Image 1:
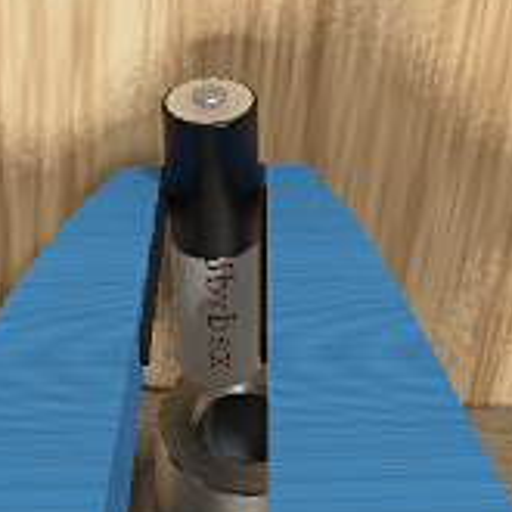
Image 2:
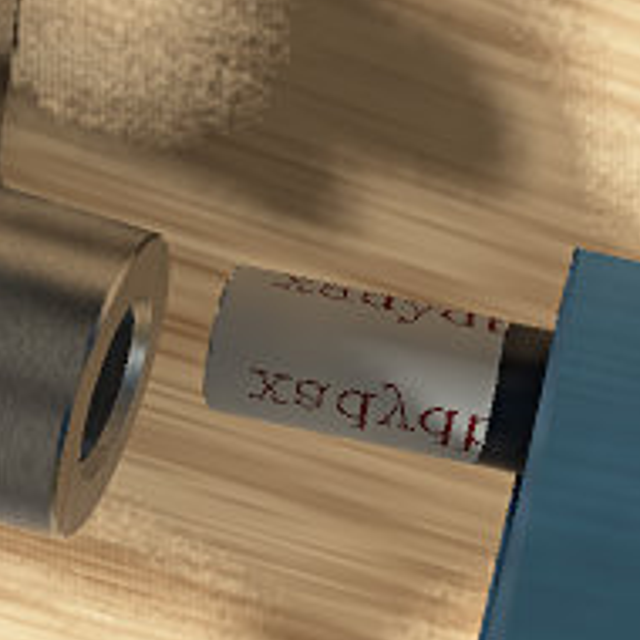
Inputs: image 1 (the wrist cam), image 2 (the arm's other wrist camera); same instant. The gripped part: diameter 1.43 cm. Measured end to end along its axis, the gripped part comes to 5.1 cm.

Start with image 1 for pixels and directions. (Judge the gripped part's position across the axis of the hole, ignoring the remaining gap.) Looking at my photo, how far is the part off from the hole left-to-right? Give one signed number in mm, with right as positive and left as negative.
-5.0 mm
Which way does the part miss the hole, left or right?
left
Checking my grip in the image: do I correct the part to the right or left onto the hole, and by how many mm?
Right, 5.0 mm
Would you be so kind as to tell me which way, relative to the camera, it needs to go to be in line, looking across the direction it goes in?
Toward the camera
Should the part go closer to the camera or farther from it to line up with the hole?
Closer
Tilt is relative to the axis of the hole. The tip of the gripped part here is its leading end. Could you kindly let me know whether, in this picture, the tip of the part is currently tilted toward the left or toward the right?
The tip is tilted toward the right.
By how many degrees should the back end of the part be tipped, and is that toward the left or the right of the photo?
5°, toward the right.
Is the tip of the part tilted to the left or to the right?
The tip is tilted to the right.
